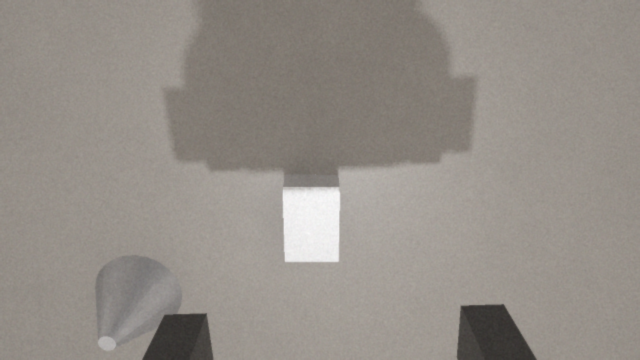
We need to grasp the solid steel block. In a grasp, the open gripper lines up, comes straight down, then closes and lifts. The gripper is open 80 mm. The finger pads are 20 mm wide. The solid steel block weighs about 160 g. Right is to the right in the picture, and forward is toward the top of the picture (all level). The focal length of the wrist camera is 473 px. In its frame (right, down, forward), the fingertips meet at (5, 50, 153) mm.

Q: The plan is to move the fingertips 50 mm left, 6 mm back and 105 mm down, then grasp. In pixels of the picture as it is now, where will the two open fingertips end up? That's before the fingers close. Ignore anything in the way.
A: (162, 216) and (311, 211)

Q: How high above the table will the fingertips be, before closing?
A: 2 mm

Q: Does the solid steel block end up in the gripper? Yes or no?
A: No

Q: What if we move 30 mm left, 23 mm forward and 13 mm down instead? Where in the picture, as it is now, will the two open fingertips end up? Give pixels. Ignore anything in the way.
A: (124, 255) and (363, 247)

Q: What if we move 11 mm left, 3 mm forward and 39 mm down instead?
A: (204, 267) and (405, 260)

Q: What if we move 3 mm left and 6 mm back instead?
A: (203, 353) and (446, 346)

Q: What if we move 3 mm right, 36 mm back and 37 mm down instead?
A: (244, 349) and (432, 343)
